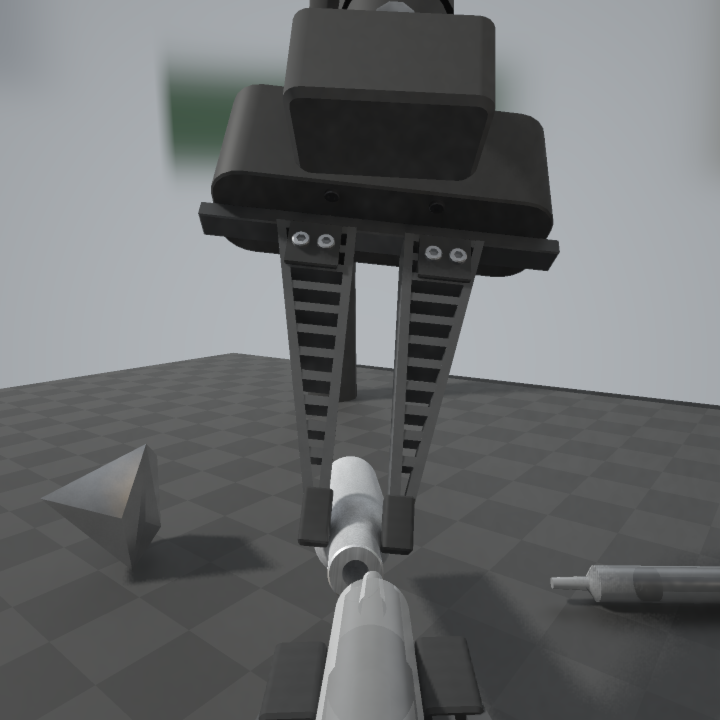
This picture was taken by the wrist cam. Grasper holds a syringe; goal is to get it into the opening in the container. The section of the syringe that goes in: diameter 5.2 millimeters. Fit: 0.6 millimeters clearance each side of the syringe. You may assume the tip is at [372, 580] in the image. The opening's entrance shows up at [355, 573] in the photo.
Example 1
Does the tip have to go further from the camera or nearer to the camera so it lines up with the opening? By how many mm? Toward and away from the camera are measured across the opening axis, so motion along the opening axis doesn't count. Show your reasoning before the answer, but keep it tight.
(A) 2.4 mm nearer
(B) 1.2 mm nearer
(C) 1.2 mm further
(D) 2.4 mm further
Tip at [372, 580], opening at [355, 573]
Gap along the axis ≈ 12.0 mm
Pushed straight in, it lands at [370, 561]
Its miss has a component of 10.3 px nearer to the camera
Scale that way ≈ 4.37 px/mm
Offset = 10.3 / 4.37 = 2.4 mm
So: D
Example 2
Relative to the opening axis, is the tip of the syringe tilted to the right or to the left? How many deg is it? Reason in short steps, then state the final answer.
Tip at [372, 580]
30 mm back along its center line: [371, 652]
If it were straight, that would be at [382, 651]
The difference has a component of 11.4 px to the left
At about 6.44 px/mm, that's 11.4 / 6.44 = 1.8 mm
Its back end leans asin(1.8 / 30) = 3° that way, so its tip points to the right
So: 3° right
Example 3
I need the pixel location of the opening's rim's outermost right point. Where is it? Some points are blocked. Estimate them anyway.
[369, 572]
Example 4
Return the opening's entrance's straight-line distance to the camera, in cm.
13.7 cm
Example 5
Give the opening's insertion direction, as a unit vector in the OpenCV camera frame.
[-0.03, 0.03, 1.00]
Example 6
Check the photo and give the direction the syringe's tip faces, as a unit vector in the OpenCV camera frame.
[0.03, 0.03, 1.00]
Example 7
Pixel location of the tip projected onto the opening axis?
[356, 594]
